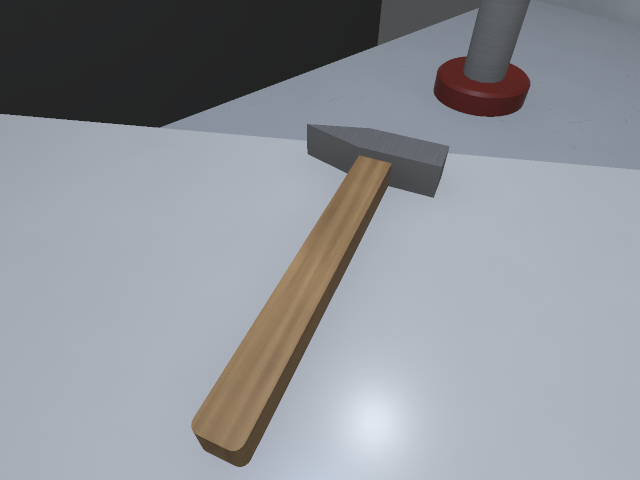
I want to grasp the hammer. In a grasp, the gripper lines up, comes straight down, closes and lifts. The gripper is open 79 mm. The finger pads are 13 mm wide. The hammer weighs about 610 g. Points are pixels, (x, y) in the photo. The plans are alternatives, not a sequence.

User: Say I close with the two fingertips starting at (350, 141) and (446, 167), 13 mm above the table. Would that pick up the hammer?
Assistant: No

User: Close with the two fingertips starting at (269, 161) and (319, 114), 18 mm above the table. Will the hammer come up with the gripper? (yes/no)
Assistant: no
